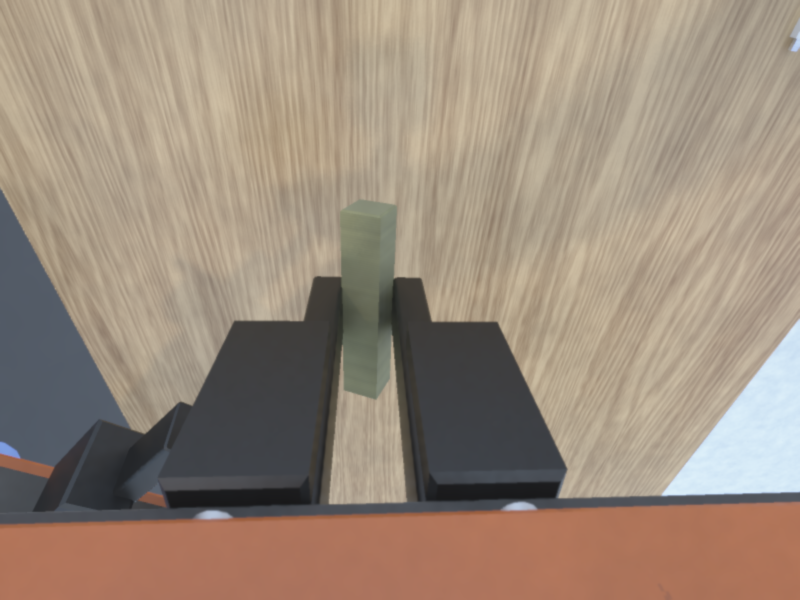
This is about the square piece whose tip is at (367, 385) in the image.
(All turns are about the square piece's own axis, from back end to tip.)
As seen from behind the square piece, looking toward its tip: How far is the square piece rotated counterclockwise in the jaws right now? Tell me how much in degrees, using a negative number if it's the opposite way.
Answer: -24.4
